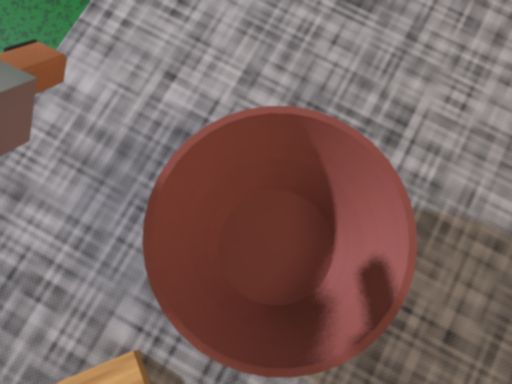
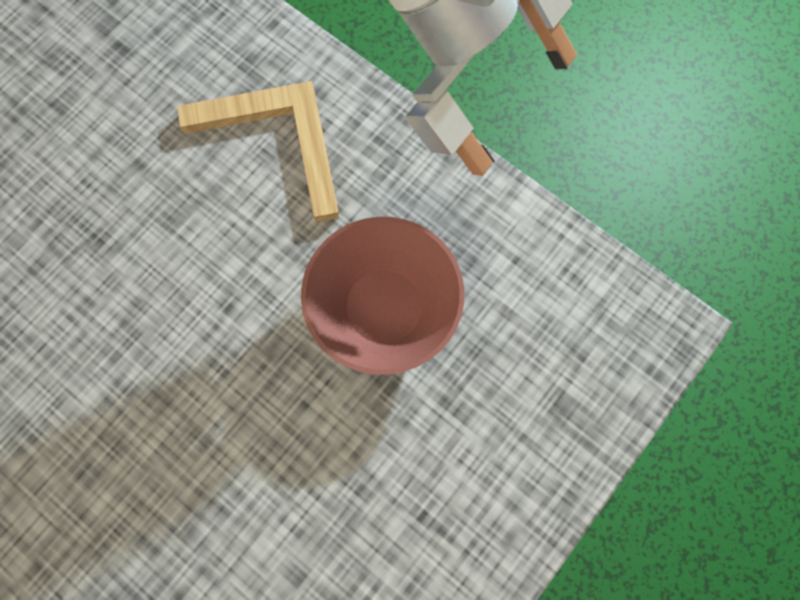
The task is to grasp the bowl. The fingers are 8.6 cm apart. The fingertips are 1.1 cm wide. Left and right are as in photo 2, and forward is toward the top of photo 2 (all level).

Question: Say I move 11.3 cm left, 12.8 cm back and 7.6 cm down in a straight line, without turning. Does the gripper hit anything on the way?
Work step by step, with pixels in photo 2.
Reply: Path of the gripper's tip: (526, 114) to (364, 322)
Height above the table: 9.0 cm to 1.4 cm
After 14.8 cm, a finger hits the bowl at (313, 326).
Answer: Yes.
